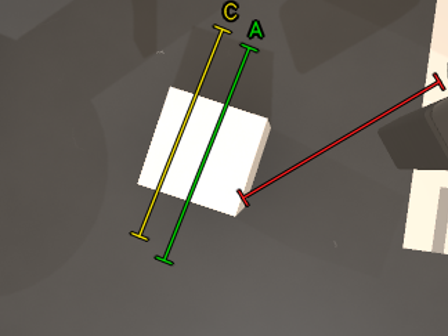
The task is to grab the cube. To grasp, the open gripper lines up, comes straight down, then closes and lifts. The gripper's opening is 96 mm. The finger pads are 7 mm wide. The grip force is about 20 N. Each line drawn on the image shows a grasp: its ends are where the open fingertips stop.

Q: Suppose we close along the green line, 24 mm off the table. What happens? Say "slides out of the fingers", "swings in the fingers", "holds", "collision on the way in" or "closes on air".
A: holds
